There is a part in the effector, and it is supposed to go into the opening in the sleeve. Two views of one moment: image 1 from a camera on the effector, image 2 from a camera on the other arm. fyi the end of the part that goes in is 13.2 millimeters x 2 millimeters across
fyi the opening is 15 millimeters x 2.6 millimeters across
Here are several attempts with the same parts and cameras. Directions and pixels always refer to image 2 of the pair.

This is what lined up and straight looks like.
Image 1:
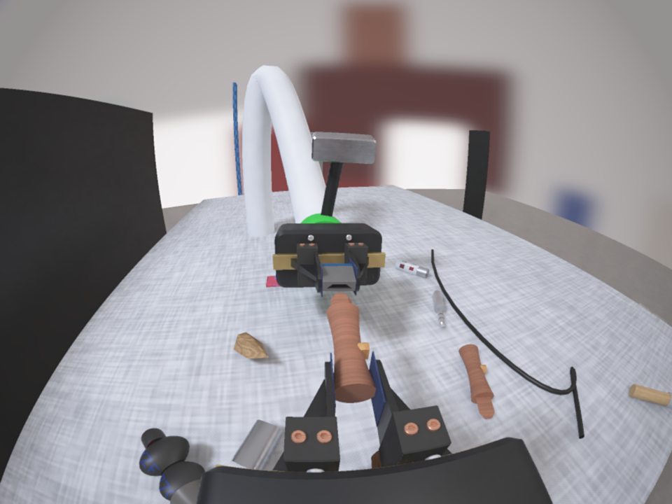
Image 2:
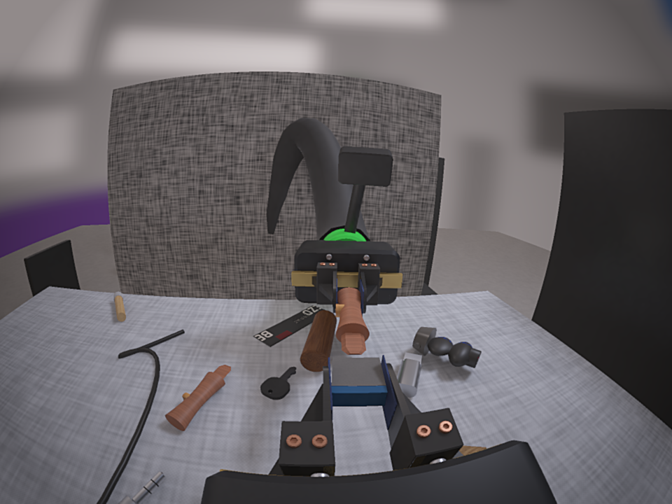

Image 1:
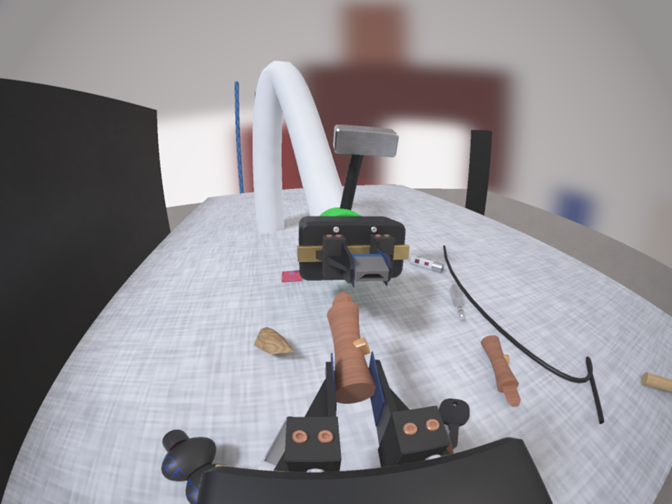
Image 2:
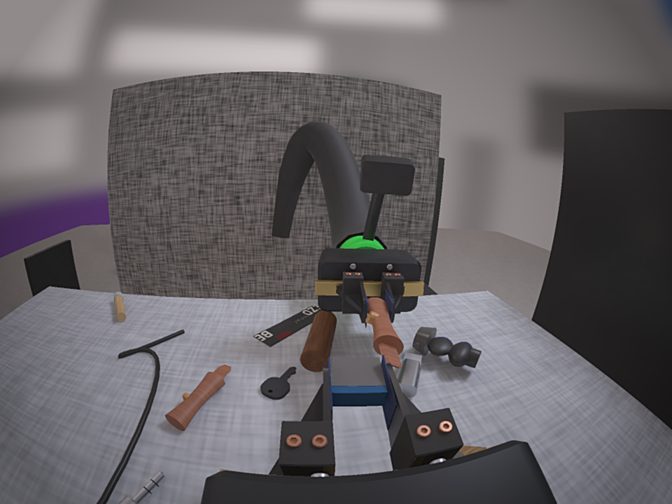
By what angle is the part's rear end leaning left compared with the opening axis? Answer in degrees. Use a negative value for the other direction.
0
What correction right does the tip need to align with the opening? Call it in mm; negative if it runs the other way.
-19.3
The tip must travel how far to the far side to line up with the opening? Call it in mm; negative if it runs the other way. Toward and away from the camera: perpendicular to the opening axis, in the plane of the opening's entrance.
-13.4
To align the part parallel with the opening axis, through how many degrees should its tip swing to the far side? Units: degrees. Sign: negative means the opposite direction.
0
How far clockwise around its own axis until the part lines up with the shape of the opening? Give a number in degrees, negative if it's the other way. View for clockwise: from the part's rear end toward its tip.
+25
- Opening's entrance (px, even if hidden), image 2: (355, 363)
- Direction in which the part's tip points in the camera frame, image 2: [-0.01, 0.23, -0.97]
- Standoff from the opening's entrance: 8.0 mm

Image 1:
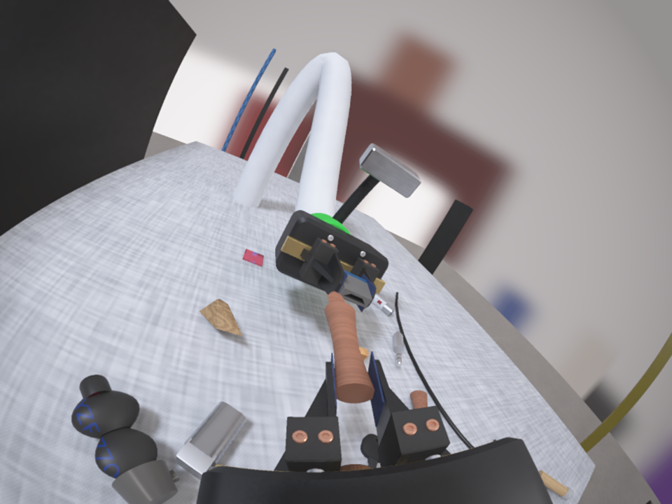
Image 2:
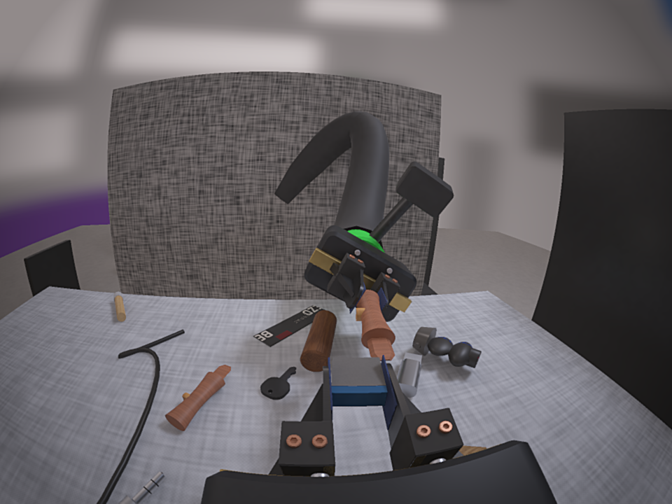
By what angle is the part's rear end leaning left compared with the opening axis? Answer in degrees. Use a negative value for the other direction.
+1
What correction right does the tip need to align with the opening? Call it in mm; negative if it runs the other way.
-14.5
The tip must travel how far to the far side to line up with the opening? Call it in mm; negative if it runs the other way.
-3.7
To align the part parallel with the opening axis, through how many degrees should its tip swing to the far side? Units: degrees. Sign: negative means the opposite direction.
-1
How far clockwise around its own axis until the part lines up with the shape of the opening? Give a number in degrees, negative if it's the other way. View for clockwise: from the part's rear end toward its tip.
-1
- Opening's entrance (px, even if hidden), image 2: (355, 363)
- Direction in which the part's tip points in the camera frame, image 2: [0.02, 0.23, -0.97]
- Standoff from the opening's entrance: 3.3 mm

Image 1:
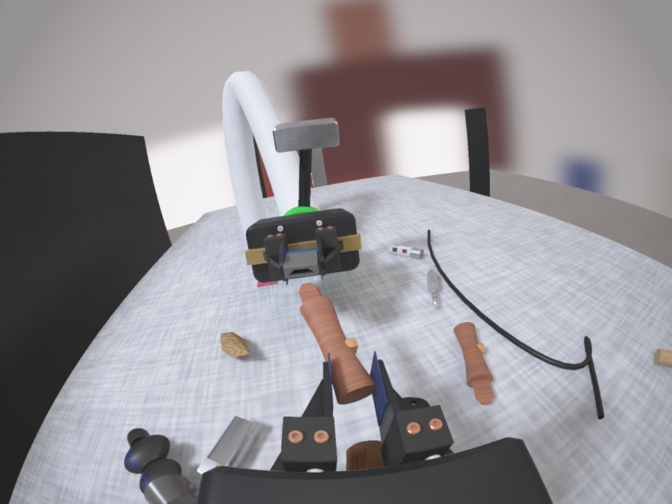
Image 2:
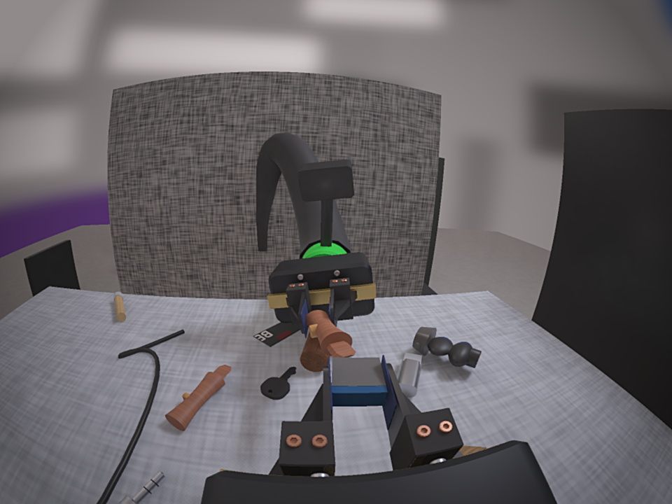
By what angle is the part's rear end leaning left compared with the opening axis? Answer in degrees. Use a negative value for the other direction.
+17
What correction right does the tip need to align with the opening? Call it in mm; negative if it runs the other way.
+3.7
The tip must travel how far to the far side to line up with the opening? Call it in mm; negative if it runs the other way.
-2.8
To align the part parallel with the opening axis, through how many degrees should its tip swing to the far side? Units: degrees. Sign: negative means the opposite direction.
+11
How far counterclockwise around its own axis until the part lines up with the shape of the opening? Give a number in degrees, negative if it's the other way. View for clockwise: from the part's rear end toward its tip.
+8
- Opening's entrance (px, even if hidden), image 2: (355, 363)
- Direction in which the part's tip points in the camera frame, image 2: [0.28, 0.02, -0.96]
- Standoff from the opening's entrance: 10.8 mm
